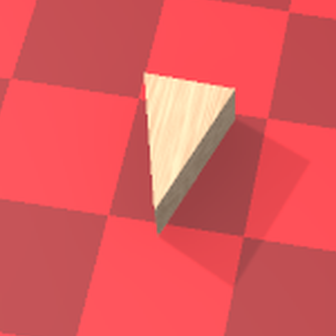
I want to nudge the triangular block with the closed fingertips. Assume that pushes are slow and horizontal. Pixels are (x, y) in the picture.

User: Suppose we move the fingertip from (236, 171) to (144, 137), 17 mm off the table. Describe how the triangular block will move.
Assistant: It slides, and turns clockwise by about 50° (seen from above).
